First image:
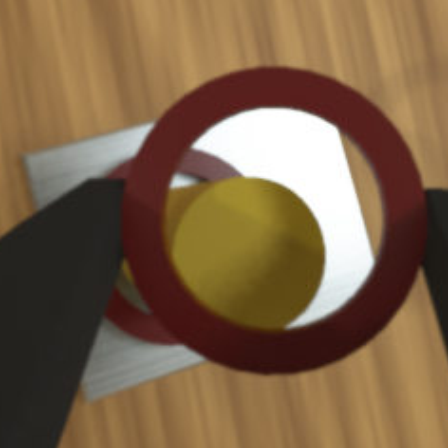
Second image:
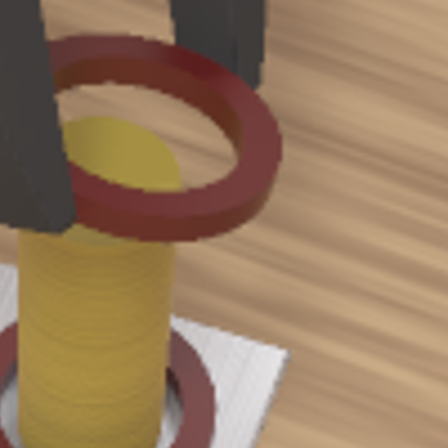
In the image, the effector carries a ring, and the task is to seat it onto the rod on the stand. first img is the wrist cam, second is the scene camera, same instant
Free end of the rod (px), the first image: (251, 255)
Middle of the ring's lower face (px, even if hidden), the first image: (273, 217)
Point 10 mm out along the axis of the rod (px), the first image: (270, 258)
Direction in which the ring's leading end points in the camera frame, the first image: [0.01, 0.13, 0.99]
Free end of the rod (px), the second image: (99, 180)
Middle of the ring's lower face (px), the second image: (133, 149)
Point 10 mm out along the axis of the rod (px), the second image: (101, 135)
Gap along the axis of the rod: 11.2 mm
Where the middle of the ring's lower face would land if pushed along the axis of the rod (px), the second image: (131, 199)
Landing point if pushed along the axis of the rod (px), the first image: (252, 217)

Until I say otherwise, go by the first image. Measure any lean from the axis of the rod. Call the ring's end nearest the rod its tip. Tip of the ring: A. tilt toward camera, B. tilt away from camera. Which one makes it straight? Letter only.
A

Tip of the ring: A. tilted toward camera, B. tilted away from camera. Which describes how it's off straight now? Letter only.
B
